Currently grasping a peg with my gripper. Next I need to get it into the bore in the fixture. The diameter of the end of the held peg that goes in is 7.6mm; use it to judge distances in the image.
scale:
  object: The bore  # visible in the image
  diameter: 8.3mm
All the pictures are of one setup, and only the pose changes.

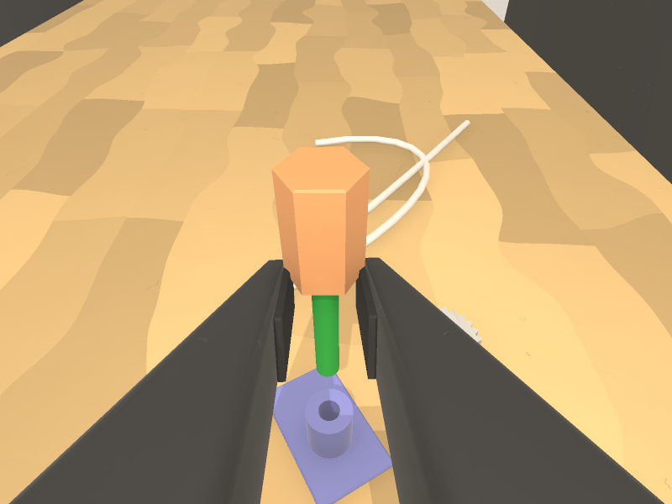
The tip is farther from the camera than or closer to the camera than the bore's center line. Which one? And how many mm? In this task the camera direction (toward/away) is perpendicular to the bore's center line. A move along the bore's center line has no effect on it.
0.0 mm
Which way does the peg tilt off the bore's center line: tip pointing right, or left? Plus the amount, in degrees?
right, 0.3°
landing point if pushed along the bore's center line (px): [328, 410]
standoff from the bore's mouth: 29.1 mm

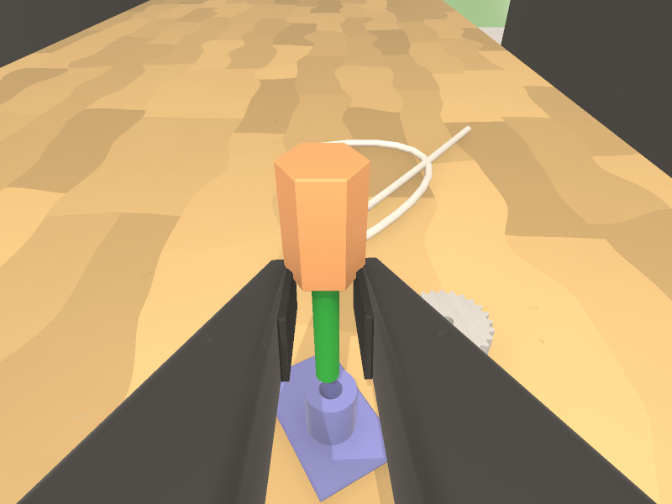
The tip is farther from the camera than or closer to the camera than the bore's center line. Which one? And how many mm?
closer, 1.7 mm
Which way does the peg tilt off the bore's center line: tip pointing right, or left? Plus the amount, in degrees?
right, 0.2°
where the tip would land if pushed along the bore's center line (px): [327, 393]
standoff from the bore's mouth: 11.1 mm

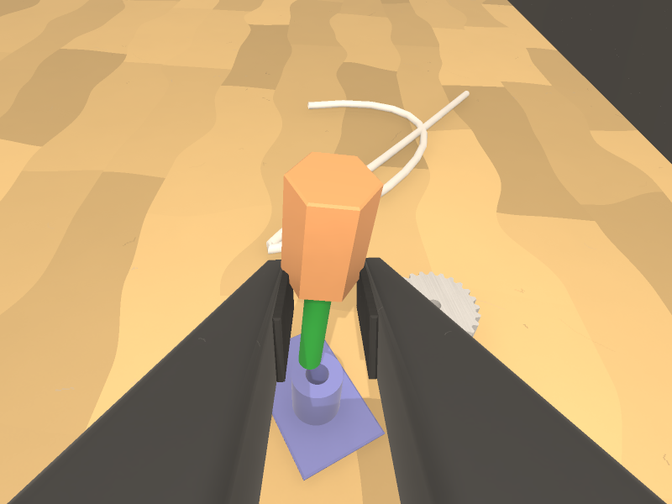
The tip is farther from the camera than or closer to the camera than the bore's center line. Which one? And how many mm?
farther, 0.7 mm
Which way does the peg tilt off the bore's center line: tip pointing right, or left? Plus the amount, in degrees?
left, 3.4°
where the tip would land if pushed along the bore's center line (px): [309, 371]
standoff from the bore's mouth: 8.1 mm

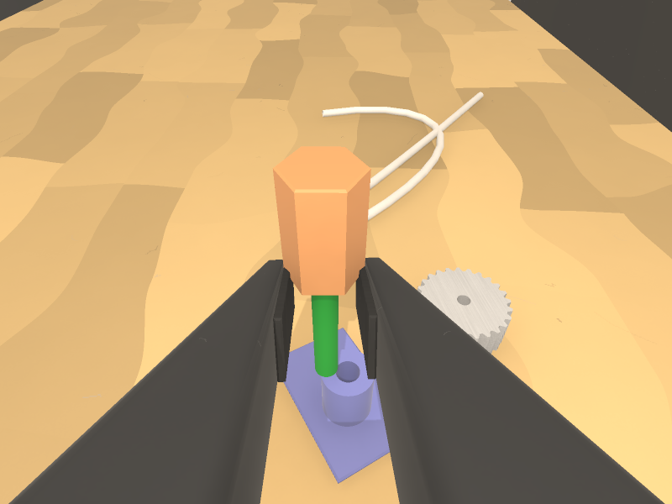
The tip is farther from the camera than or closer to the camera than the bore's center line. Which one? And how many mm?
closer, 0.6 mm
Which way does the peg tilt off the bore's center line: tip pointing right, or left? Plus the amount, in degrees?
0.0°
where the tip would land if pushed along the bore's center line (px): [326, 373]
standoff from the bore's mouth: 3.7 mm

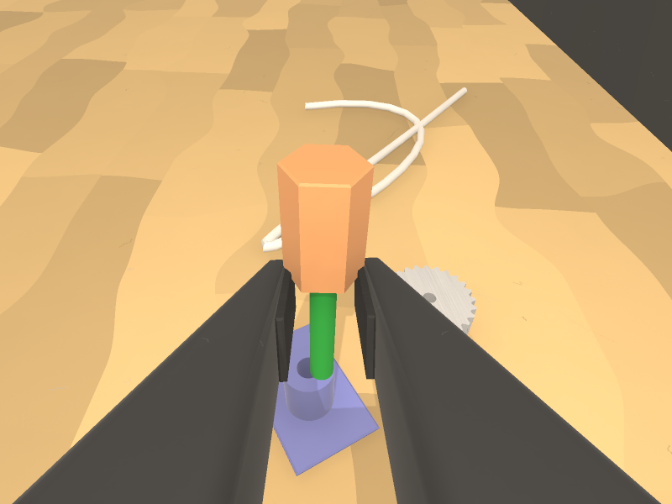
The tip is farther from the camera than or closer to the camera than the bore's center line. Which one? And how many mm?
closer, 4.6 mm
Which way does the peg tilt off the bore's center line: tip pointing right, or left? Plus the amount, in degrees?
left, 0.8°
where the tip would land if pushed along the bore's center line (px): [321, 379]
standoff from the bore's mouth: 5.6 mm

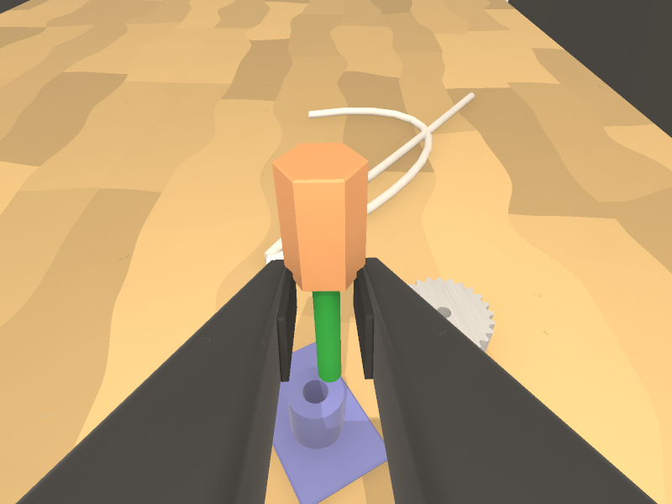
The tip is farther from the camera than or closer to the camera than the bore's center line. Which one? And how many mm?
farther, 6.2 mm
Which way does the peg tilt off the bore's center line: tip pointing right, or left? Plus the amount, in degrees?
right, 1.0°
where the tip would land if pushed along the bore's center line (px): [329, 373]
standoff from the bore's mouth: 0.7 mm

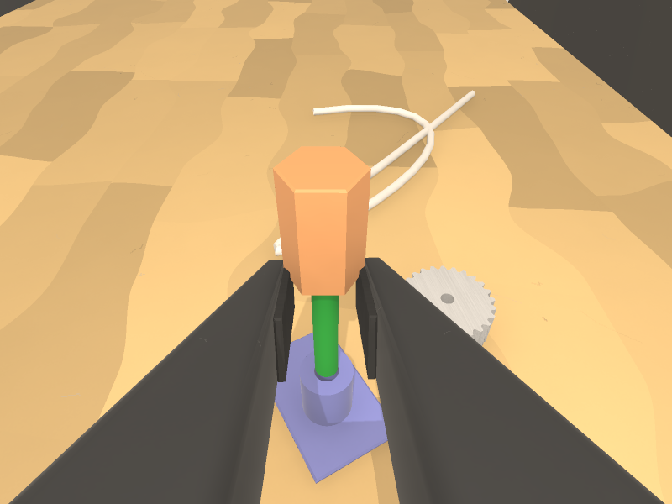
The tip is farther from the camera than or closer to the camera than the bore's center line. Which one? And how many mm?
0.0 mm
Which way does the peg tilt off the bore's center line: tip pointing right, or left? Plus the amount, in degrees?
0.0°
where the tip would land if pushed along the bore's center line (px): [326, 370]
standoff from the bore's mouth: 2.1 mm

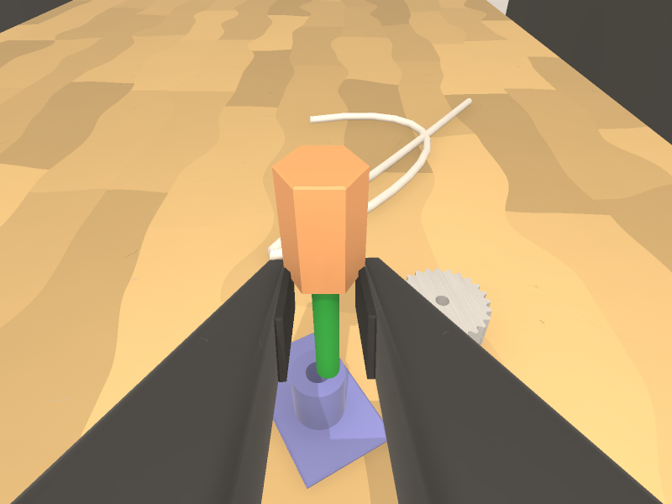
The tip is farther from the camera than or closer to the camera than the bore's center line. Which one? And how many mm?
farther, 1.0 mm
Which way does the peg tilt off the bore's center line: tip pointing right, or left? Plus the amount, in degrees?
right, 0.3°
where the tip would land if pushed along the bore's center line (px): [328, 368]
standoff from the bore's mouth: 0.2 mm
